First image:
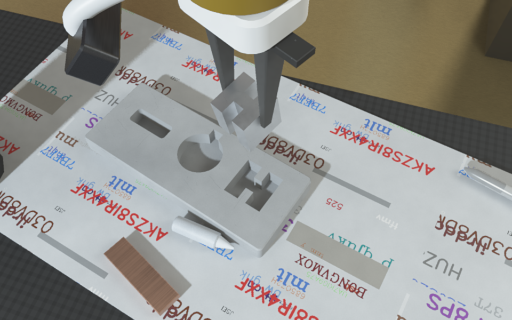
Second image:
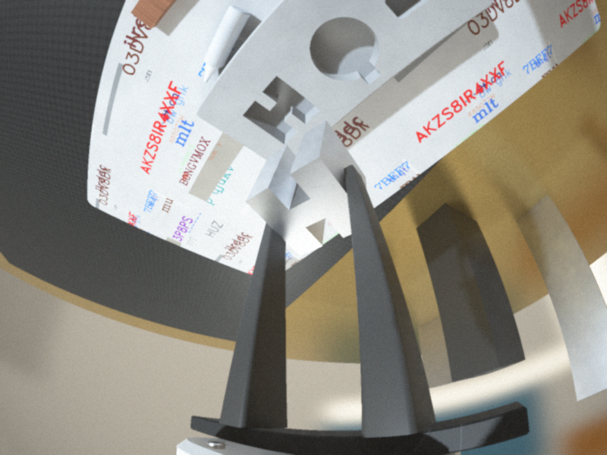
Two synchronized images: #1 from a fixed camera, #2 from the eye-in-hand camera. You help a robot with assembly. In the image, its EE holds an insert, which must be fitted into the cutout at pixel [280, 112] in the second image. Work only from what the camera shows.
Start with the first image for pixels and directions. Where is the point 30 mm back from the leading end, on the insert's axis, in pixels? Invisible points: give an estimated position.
(245,105)

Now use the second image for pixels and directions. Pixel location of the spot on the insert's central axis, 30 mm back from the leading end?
(310,201)

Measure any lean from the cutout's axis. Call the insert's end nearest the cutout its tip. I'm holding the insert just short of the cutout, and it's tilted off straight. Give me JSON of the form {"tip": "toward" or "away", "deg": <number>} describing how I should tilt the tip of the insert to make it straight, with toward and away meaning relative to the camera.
{"tip": "toward", "deg": 7}

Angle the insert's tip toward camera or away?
toward

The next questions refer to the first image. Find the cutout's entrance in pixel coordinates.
(253,184)

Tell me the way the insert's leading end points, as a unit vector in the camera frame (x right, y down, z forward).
[0.13, 0.40, 0.91]

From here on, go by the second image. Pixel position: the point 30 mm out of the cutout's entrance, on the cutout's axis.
(277,132)

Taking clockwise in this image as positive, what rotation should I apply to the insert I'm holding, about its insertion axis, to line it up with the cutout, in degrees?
-11°

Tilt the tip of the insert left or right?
Left

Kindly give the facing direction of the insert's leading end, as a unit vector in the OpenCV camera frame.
[0.14, -0.68, 0.72]

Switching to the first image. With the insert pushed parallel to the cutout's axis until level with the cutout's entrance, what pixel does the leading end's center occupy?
(252,163)

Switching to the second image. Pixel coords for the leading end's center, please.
(316,166)

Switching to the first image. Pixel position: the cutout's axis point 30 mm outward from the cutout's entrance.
(253,168)

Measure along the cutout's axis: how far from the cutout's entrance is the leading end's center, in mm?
63.1 mm

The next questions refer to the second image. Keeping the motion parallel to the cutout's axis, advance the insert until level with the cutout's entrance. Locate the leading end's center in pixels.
(313,113)

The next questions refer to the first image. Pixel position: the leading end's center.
(250,123)
